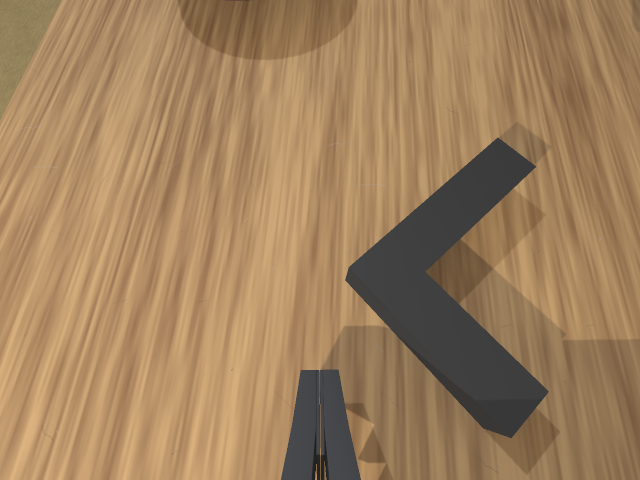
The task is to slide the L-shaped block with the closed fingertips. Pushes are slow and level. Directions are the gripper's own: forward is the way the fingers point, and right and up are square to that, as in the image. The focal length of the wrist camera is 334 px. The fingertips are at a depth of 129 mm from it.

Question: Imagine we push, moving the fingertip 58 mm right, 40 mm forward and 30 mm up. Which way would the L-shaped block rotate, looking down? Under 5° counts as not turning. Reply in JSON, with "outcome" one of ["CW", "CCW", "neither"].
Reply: {"outcome": "neither"}
